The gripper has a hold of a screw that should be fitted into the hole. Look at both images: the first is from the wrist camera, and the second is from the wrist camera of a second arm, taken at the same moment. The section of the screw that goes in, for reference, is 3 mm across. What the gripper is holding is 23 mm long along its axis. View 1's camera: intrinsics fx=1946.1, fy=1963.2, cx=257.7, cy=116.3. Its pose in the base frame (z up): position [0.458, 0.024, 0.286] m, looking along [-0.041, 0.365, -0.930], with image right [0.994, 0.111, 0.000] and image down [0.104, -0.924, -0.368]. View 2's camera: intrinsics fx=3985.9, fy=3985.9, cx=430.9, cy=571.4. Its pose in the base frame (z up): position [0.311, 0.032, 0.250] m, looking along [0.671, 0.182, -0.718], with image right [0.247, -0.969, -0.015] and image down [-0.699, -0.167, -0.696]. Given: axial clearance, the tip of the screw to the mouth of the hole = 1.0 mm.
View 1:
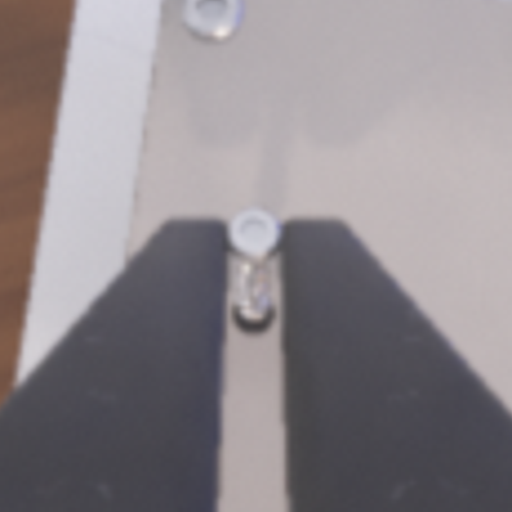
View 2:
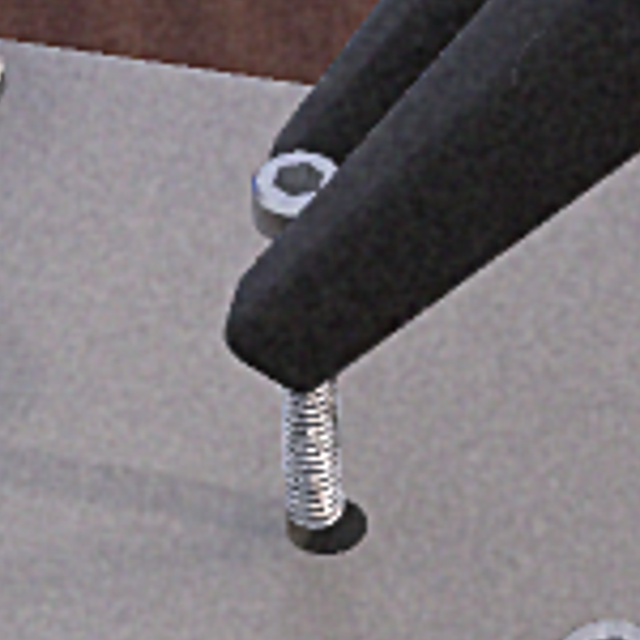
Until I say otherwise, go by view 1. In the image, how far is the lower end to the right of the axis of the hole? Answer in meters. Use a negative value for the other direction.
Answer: +0.0001
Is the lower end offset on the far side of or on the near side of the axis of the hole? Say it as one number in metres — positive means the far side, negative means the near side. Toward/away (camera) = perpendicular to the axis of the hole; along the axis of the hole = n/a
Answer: +0.0006
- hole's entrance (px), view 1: (253, 313)
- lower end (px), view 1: (254, 304)
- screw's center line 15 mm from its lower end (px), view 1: (254, 257)
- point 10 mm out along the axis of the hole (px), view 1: (253, 283)
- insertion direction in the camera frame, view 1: [0.00, 0.37, 0.93]
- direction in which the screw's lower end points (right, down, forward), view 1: [0.00, 0.37, 0.93]
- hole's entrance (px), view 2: (326, 525)
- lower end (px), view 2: (315, 510)
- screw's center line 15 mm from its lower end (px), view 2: (304, 296)
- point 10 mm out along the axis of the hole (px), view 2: (319, 386)
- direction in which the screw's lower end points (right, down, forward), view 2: [0.01, 0.70, 0.72]
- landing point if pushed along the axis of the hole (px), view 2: (315, 523)
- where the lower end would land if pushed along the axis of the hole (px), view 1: (254, 307)
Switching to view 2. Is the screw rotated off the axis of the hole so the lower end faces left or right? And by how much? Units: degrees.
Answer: 0 deg
